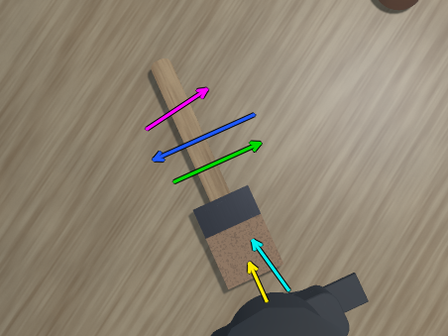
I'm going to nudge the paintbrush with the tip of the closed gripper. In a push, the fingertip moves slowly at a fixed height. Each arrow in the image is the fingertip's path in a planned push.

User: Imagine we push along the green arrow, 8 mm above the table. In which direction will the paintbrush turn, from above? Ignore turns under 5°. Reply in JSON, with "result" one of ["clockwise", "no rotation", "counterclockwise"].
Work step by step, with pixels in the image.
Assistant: The push goes from (174, 181) to (259, 143).
In the image, it goes mostly right.
The center of mass is at (218, 192).
The push's line passes above the center of mass.
Pushing right, above the center of mass, turns it clockwise.
Answer: {"result": "clockwise"}
